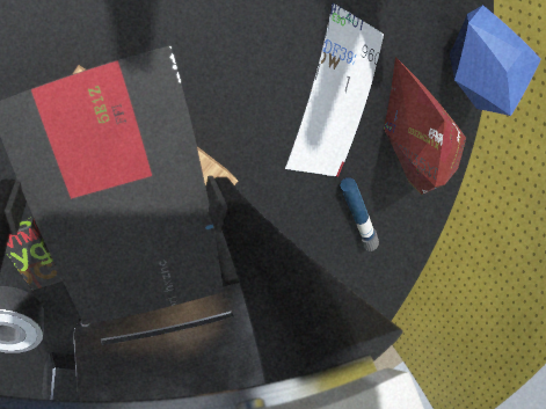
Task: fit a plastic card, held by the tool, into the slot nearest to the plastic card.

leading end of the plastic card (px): (153, 310)
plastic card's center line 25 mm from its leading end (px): (136, 257)
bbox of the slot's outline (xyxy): [102, 312, 231, 343]
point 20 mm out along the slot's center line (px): (170, 299)
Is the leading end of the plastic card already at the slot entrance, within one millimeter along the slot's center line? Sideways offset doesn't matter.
no
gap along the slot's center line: 15.3 mm
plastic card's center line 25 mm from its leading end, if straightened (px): (151, 262)
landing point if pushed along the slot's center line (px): (153, 332)
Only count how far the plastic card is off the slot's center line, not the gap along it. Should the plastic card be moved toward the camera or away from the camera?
away from the camera
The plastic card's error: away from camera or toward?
Toward the camera.
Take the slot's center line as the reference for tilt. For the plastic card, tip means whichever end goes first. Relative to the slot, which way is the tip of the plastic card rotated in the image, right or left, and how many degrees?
Right, 12 degrees
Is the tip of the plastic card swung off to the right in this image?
Yes.
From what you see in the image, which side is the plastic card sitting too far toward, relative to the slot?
The left
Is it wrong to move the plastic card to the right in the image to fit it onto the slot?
No
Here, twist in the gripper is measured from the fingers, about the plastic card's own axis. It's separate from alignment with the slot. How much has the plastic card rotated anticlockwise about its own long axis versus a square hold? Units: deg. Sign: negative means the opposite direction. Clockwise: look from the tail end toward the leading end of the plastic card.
-2
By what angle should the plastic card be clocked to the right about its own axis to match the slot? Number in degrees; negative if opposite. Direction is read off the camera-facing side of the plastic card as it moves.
7
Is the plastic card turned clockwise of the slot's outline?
Yes.
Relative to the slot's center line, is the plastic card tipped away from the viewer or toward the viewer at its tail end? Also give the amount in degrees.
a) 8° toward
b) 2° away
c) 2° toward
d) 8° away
d
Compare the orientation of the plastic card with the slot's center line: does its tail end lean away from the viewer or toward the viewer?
away
